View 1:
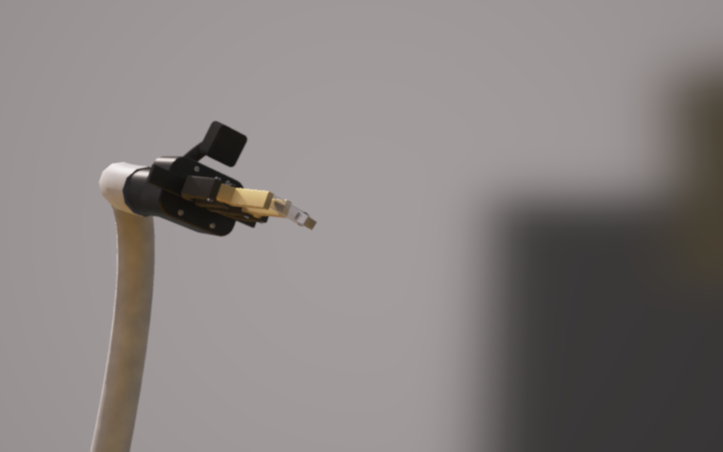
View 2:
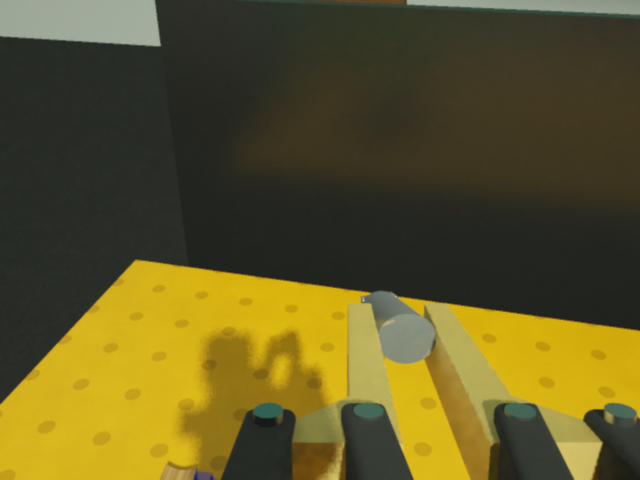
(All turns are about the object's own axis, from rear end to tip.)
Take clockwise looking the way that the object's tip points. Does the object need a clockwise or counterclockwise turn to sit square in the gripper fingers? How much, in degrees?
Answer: clockwise, 7.2°

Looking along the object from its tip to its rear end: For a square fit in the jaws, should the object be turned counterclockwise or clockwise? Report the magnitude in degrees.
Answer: counterclockwise, 7.2°

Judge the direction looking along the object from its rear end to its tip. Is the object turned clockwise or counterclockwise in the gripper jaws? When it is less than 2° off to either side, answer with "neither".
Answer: counterclockwise

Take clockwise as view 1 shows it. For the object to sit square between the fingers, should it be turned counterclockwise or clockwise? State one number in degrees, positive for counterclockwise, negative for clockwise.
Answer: 7.2
